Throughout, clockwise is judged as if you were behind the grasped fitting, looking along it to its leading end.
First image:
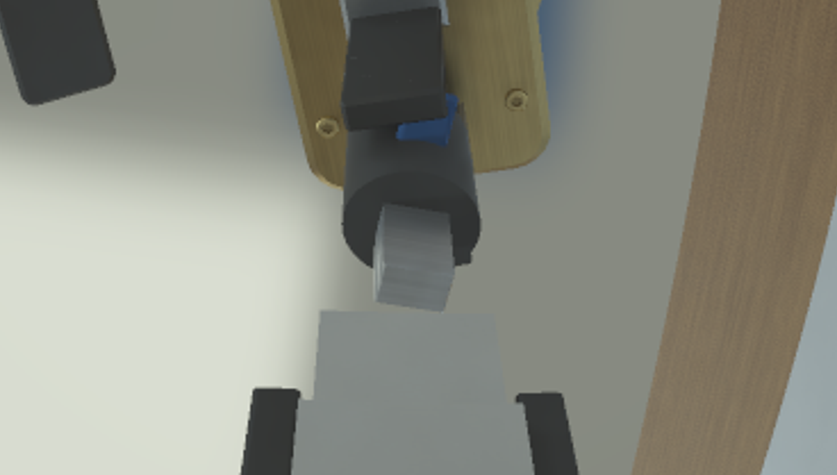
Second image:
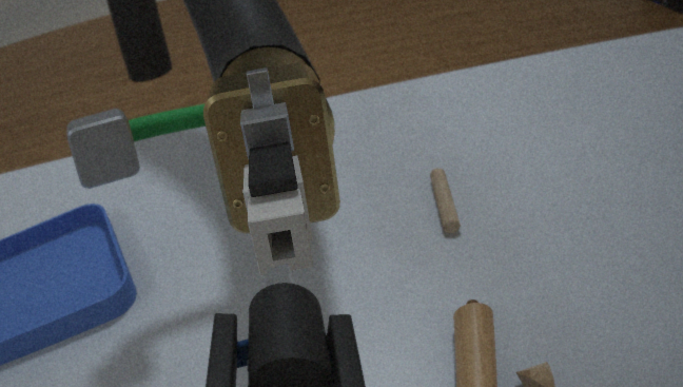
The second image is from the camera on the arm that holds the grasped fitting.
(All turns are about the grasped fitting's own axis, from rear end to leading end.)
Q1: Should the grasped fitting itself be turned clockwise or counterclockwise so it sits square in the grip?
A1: Clockwise
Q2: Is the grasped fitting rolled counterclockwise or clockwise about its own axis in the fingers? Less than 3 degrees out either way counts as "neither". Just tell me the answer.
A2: Counterclockwise
